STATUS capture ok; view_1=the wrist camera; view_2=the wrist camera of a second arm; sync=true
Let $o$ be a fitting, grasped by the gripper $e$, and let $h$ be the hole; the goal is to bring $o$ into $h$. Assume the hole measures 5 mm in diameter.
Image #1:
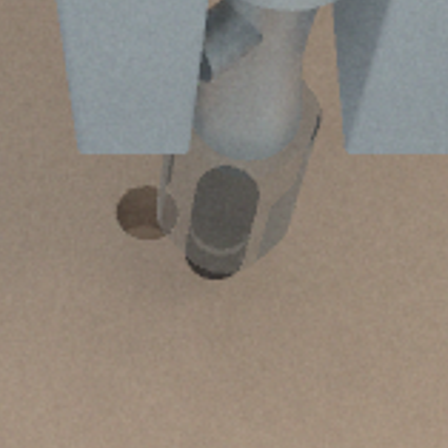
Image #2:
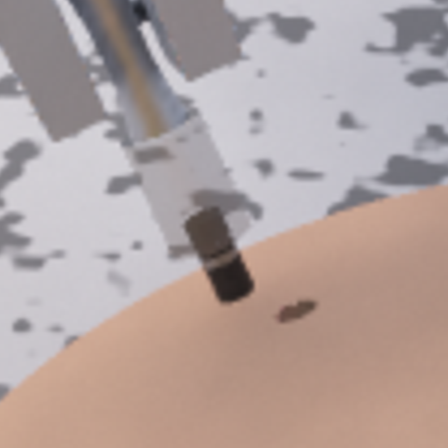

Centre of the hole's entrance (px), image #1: [147, 211]
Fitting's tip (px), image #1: [214, 254]
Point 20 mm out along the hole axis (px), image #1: [159, 79]
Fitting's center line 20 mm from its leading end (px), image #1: [241, 128]
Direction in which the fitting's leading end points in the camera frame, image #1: [-0.01, 0.42, 0.91]
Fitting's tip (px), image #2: [237, 294]
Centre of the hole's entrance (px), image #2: [295, 310]
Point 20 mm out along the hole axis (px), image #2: [228, 157]
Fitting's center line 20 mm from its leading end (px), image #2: [167, 144]
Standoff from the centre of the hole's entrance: 2.7 mm
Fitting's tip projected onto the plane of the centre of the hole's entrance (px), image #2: [246, 314]
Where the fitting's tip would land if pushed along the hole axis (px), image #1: [211, 269]

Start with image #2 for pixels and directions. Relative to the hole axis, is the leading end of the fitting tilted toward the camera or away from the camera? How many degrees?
Toward, 1°

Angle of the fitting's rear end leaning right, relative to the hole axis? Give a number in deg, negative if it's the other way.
-1

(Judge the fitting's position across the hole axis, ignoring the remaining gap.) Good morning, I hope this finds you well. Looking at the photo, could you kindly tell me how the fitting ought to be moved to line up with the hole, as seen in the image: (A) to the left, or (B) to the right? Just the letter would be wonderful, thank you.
B

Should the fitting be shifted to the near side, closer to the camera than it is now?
Yes

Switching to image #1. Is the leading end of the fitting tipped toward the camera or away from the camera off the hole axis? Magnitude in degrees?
Away, 1°

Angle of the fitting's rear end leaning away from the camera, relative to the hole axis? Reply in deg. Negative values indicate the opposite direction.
-1
